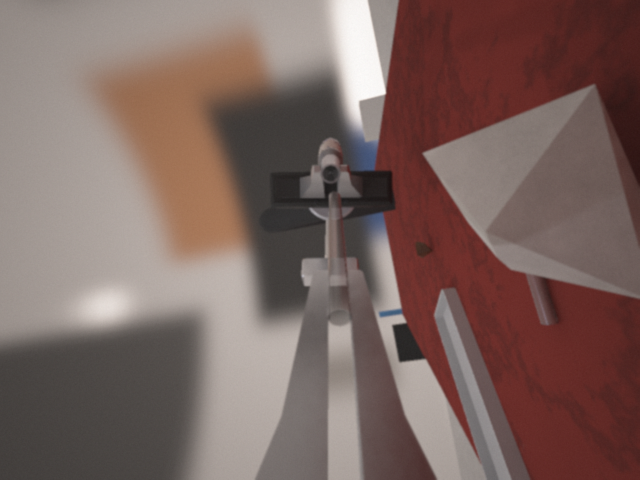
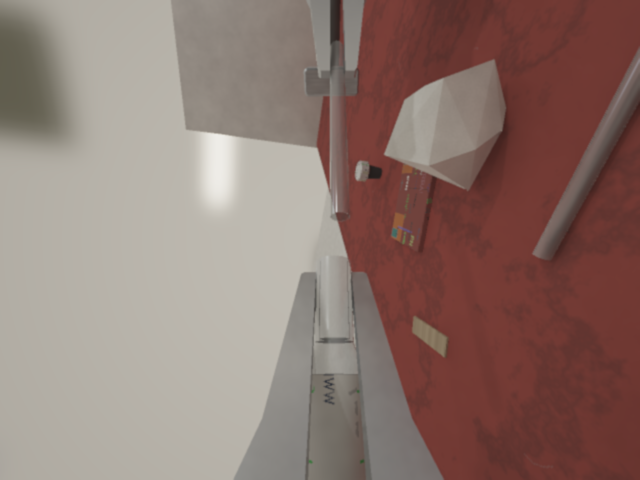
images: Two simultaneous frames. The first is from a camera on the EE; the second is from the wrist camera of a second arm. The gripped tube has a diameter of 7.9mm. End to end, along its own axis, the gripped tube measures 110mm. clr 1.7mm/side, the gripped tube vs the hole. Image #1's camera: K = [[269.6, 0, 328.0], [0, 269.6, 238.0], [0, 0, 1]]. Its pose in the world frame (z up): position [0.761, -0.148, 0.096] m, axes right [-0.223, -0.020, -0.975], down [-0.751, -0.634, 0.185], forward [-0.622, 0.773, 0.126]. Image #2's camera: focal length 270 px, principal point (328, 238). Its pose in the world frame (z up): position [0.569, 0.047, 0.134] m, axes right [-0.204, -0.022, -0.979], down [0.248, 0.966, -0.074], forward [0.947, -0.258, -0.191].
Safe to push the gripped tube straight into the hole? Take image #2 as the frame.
Not yet. Shift the gripped tube 3.0 mm left and 12.0 mm farther from the camera. Then guide it straight in.
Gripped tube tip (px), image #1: (334, 196)
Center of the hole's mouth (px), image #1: (330, 173)
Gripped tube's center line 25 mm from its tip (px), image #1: (335, 211)
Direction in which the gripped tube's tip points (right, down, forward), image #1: [0.00, -0.49, 0.87]
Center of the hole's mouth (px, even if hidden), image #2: (333, 261)
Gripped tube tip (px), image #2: (340, 216)
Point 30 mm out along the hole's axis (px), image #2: (333, 201)
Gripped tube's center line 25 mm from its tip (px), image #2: (339, 166)
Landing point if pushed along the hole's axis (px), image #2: (341, 250)
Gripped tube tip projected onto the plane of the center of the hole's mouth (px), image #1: (334, 190)
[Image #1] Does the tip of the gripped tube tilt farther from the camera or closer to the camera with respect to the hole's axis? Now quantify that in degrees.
1.0 degrees closer
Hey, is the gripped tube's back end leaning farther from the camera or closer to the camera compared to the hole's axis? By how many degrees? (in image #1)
1.0 degrees farther
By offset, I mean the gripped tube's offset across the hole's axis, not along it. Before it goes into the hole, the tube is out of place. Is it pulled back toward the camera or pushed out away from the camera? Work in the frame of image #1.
Pushed out
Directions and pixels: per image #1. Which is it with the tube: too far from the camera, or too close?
Too far from the camera, 12.1 mm.
